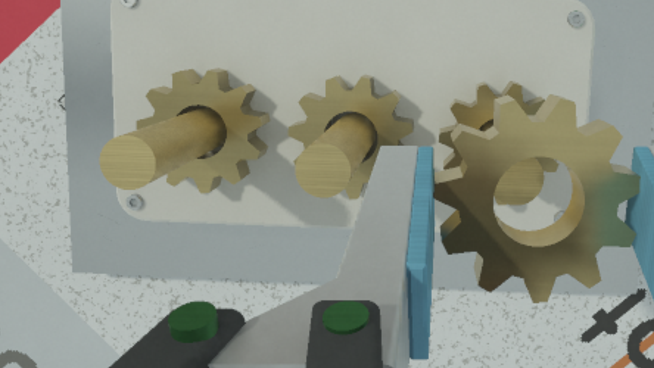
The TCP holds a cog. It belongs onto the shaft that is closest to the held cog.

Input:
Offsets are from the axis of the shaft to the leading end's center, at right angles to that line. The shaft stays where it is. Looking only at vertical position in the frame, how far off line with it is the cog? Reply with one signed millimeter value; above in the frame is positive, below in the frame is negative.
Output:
+3.5 mm

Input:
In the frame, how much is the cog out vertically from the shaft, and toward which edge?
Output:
3.5 mm, toward the top edge

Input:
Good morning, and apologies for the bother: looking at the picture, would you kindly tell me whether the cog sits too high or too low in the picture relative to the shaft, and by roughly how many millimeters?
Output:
Too high, by 3.5 mm
